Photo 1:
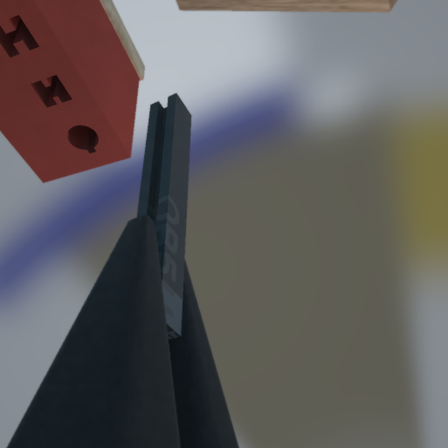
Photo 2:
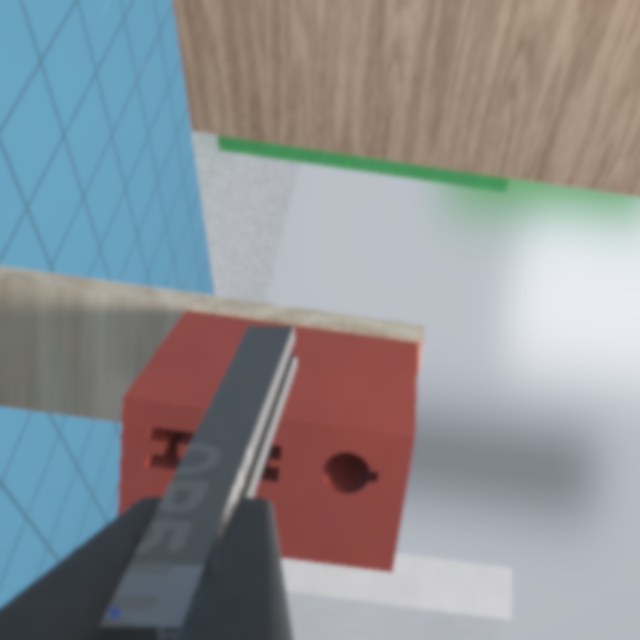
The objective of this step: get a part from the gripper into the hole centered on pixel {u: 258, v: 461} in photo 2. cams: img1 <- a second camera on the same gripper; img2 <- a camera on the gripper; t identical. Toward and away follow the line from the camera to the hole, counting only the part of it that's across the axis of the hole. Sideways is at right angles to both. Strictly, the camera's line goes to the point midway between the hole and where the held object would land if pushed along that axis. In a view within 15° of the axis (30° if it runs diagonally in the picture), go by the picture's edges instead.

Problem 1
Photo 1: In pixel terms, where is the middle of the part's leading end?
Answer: x=171, y=110

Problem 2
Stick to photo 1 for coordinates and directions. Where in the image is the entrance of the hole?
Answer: x=51, y=91

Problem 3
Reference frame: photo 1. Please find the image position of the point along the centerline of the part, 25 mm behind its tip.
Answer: x=166, y=167

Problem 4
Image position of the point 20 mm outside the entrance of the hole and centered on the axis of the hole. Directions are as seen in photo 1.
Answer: x=41, y=128

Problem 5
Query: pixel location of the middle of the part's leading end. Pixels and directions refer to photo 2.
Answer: x=272, y=346

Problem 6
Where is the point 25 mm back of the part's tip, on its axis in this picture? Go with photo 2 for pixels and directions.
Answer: x=245, y=412

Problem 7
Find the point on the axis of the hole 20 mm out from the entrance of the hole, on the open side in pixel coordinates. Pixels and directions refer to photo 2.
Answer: x=240, y=512

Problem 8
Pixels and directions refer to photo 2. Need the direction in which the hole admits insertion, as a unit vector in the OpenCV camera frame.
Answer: [0.01, -0.30, 0.95]

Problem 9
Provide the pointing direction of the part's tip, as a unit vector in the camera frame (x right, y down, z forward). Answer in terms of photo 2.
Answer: [0.01, -0.32, 0.95]

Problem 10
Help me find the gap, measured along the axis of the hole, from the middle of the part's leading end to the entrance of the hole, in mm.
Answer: 25.5 mm

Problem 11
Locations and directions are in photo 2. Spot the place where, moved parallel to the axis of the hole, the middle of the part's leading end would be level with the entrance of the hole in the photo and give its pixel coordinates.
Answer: x=293, y=297

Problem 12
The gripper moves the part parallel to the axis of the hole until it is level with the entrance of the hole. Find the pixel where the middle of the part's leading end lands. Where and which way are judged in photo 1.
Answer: x=173, y=61

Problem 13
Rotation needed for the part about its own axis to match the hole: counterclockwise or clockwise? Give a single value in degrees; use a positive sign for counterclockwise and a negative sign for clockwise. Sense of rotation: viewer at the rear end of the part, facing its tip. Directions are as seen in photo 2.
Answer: -8

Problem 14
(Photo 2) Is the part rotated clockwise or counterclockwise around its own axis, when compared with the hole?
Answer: counterclockwise

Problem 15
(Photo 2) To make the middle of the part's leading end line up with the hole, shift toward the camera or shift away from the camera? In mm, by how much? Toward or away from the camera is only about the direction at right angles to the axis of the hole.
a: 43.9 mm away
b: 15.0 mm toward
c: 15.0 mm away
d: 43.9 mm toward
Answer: a

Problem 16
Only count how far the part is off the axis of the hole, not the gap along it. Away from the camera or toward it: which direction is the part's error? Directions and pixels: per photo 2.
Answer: Toward the camera.

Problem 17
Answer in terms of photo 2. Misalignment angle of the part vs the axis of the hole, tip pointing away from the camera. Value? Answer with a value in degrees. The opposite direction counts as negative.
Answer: -1

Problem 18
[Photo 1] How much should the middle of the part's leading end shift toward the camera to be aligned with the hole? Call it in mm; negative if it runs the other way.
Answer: -22.4

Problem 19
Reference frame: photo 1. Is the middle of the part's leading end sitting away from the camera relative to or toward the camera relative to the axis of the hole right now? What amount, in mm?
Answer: toward, 22.4 mm
